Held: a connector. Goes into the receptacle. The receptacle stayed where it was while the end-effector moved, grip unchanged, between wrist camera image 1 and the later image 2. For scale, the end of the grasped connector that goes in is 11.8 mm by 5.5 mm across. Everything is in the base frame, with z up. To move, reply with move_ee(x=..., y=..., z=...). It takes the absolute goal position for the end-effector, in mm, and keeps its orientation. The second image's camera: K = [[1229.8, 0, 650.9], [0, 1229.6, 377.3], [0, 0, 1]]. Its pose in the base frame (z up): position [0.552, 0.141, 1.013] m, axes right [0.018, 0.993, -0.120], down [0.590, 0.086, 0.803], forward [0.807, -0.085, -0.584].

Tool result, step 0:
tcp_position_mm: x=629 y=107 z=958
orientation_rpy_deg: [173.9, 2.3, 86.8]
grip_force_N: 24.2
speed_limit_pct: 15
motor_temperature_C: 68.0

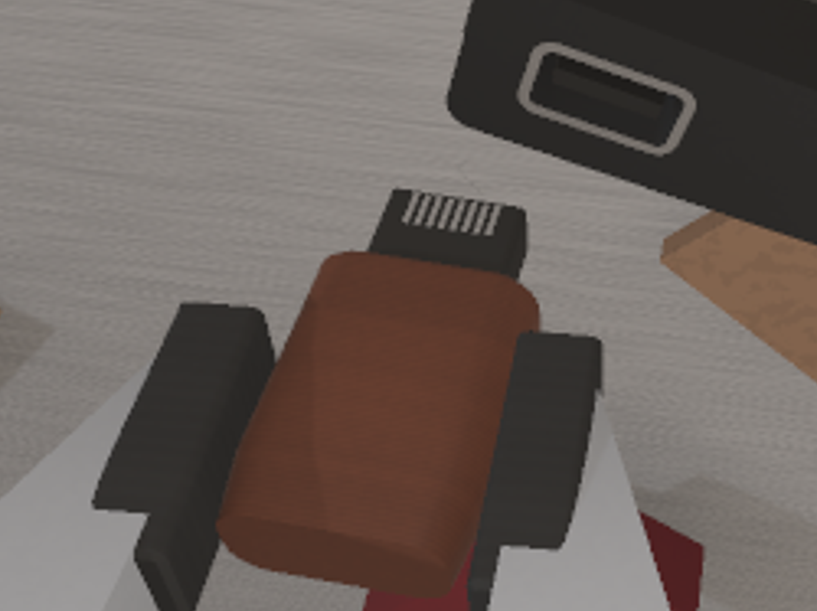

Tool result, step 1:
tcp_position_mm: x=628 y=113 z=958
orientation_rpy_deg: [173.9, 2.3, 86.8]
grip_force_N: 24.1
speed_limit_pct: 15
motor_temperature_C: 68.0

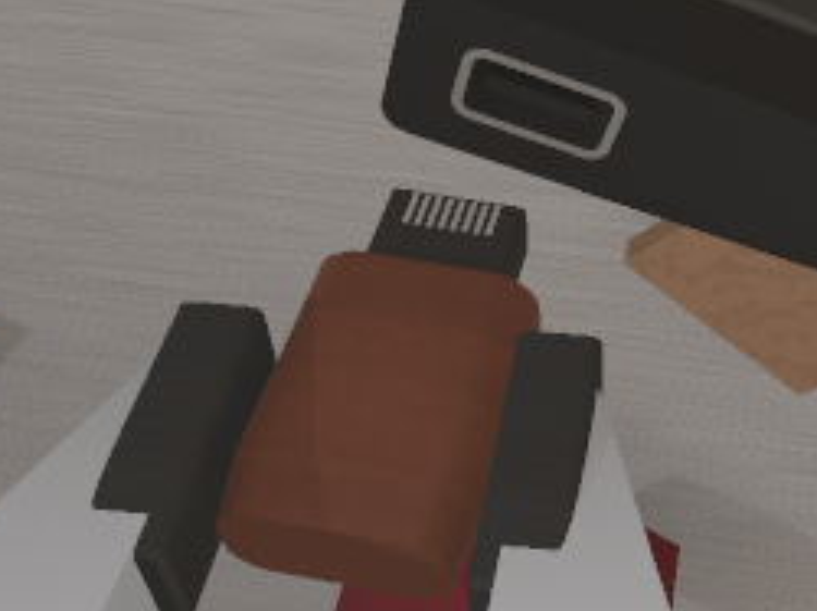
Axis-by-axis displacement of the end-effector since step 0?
x=-1 y=6 z=0

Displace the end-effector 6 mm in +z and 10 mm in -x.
move_ee(x=618, y=113, z=964)
